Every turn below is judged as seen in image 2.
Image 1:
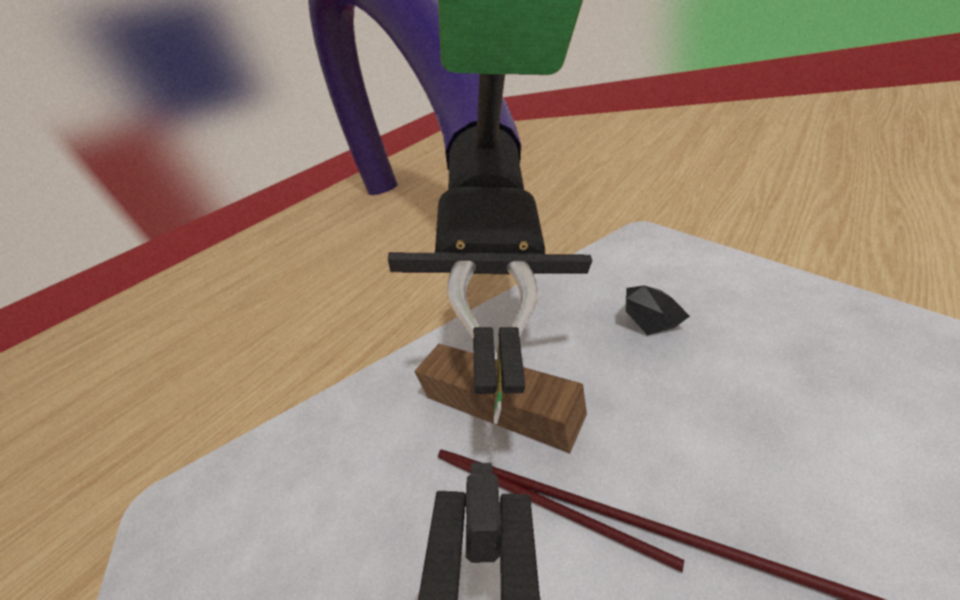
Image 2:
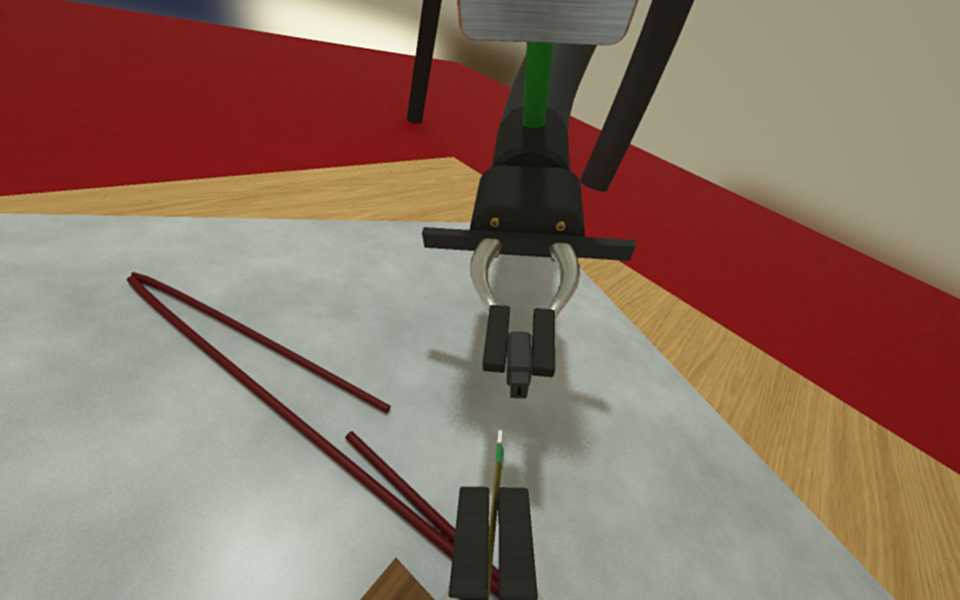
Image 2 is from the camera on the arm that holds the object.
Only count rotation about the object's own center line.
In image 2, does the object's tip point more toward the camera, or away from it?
away

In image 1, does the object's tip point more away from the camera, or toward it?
toward

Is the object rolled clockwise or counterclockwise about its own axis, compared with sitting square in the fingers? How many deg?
counterclockwise, 10°

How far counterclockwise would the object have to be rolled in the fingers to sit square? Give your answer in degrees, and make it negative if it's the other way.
-10
